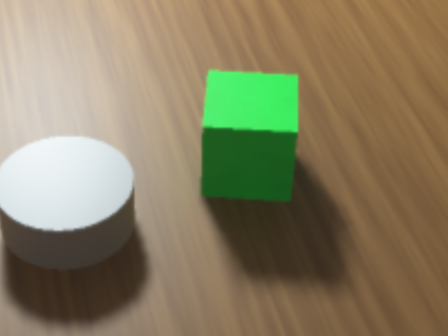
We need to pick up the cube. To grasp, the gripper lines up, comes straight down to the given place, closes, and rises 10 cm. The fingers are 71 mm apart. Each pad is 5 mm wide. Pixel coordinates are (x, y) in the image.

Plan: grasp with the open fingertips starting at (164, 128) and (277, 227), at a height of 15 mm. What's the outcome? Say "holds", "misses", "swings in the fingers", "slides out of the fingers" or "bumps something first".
slides out of the fingers
